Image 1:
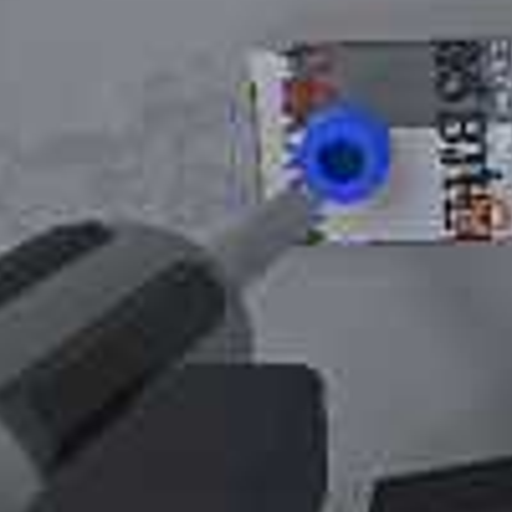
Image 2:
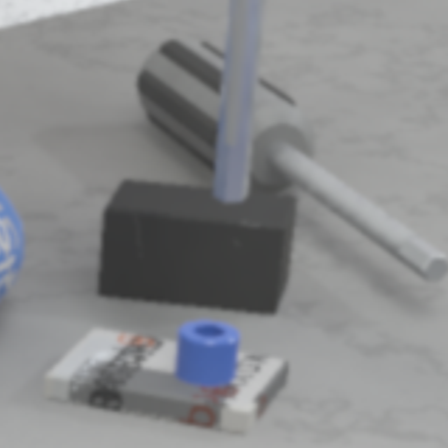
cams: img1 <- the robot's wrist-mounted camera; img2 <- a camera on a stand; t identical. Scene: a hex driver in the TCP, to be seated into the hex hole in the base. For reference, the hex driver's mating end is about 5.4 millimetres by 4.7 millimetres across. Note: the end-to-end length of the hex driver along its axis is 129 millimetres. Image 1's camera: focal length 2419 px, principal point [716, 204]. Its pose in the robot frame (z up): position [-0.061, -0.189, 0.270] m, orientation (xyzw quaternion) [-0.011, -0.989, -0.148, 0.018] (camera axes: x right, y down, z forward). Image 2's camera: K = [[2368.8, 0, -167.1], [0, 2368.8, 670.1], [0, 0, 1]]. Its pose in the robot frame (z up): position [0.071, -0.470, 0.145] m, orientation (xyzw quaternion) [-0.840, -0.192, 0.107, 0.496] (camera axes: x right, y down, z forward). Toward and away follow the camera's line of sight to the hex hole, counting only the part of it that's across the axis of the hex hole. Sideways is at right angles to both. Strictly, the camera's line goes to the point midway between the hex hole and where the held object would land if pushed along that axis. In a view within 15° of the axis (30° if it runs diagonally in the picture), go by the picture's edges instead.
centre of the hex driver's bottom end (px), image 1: [297, 209]
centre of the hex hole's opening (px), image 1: [341, 162]
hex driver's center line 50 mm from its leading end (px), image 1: [193, 293]
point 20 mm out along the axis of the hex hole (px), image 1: [320, 214]
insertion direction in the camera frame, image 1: [-0.04, -0.29, 0.96]
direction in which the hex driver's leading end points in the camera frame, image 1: [0.00, -0.14, 0.99]
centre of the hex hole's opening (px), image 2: [209, 331]
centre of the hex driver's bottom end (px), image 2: [230, 196]
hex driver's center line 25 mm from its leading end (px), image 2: [243, 45]
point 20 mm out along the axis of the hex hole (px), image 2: [220, 211]
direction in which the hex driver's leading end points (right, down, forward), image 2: [0.03, 0.78, 0.62]
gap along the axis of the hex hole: 23.2 mm
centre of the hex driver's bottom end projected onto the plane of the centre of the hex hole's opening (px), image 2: [217, 336]
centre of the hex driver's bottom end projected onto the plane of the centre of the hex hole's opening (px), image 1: [323, 148]
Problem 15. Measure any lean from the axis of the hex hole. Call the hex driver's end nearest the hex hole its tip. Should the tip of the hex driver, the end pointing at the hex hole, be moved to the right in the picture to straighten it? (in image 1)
No
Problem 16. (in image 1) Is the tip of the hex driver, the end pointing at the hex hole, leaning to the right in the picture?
Yes
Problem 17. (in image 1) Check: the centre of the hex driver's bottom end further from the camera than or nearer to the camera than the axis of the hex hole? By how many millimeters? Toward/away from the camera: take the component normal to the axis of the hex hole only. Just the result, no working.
nearer, 0.7 mm
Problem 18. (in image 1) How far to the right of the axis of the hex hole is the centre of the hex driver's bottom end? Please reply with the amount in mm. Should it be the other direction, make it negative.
-2.4
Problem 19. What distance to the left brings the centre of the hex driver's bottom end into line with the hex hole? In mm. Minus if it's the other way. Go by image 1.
-2.4
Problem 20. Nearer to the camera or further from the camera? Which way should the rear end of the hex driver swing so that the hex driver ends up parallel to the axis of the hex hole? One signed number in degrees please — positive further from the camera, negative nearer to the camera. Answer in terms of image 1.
+8
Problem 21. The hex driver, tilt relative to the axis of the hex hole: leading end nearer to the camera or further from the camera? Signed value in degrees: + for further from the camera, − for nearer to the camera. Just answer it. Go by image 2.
+9
